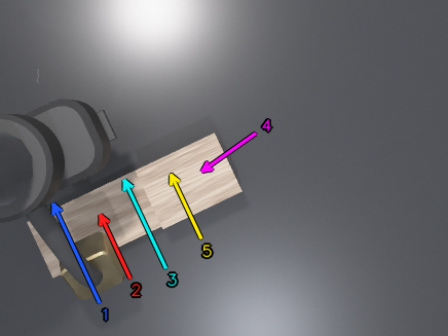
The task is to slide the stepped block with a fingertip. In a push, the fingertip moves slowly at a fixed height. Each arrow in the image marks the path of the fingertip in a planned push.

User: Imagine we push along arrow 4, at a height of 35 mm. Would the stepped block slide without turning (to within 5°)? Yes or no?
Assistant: Yes
